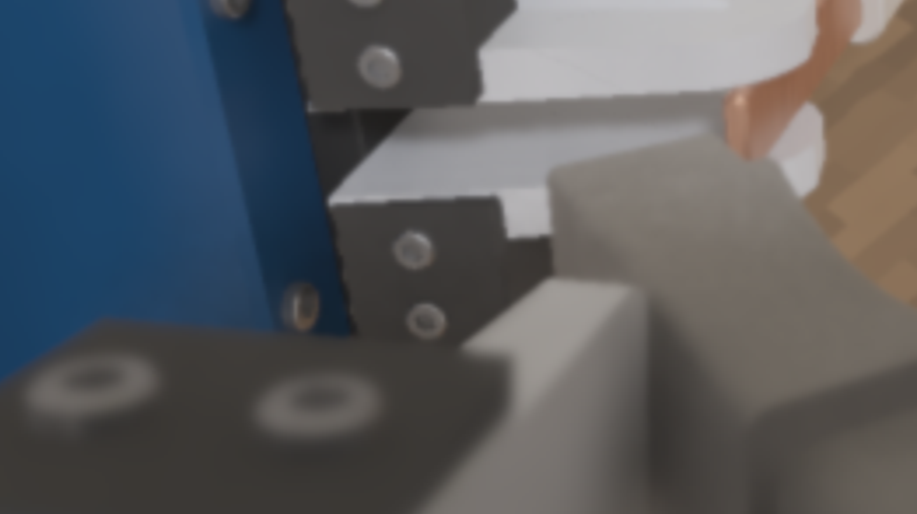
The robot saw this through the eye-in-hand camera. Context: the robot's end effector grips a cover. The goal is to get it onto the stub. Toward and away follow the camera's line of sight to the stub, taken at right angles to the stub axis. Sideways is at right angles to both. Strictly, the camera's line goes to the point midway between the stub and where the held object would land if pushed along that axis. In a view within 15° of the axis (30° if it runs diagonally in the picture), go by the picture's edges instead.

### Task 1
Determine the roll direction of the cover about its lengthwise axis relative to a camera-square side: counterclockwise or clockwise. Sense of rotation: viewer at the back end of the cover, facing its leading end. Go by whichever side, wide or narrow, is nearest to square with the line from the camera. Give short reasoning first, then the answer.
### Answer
Across its leading end, its midline runs from (554, 291) to (722, 248)
Square to the camera, that would run from (570, 327) to (709, 212)
So it's rolled about 30° clockwise
Final answer: clockwise

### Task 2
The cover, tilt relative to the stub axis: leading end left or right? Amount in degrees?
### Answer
left, 34°

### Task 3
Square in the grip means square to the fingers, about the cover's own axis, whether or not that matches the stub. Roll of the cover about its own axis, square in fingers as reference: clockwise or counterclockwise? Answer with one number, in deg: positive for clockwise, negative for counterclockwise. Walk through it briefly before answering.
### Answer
Across its leading end, its midline runs from (554, 291) to (722, 248)
Square in the fingers, that would run from (554, 285) to (722, 253)
So it's rolled about 4° counterclockwise
Final answer: -4

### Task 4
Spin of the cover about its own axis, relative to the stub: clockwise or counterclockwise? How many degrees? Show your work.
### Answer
Across its leading end, its midline runs from (554, 291) to (722, 248)
Matched to the stub, that would run from (555, 295) to (721, 244)
So it's rolled about 3° clockwise
Final answer: clockwise, 3°

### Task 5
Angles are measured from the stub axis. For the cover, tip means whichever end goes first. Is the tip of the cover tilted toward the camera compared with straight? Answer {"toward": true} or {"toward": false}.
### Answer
{"toward": false}

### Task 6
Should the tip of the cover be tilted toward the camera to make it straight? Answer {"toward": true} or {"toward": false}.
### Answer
{"toward": true}

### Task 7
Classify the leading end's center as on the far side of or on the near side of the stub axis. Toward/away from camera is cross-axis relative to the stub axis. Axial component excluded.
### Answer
near side

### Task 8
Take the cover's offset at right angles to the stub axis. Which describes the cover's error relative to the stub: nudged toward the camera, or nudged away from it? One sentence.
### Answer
It's nudged toward the camera.
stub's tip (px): (735, 141)
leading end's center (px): (640, 269)
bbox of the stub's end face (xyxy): [726, 102, 743, 179]
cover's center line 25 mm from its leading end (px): (788, 450)
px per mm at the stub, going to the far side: 8.9
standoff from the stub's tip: 28.6 mm
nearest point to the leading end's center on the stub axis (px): (614, 295)
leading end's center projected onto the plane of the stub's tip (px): (758, 118)
